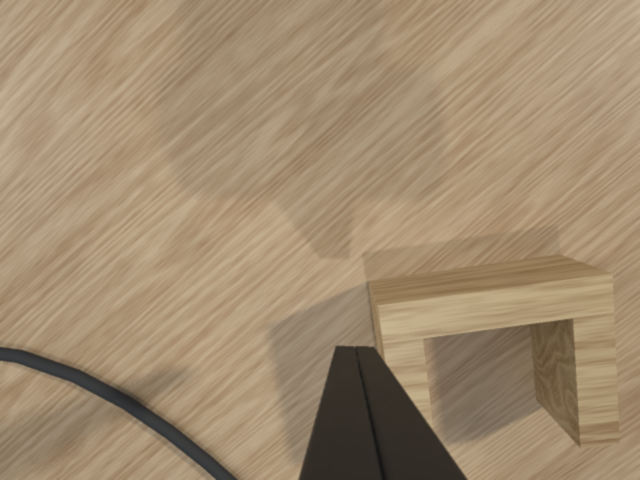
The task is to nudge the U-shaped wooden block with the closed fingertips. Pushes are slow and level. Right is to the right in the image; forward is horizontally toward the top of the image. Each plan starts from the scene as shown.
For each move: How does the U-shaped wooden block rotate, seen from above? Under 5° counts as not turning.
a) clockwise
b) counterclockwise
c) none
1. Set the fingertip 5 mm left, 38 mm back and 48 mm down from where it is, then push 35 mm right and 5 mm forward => b
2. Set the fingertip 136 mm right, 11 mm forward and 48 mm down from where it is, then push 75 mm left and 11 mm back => b
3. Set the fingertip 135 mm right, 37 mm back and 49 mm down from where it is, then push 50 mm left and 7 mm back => a
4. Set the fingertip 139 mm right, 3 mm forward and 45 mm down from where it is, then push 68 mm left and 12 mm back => c
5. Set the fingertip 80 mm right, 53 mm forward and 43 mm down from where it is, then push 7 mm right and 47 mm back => a
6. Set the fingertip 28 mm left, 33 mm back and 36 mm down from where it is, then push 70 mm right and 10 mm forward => b
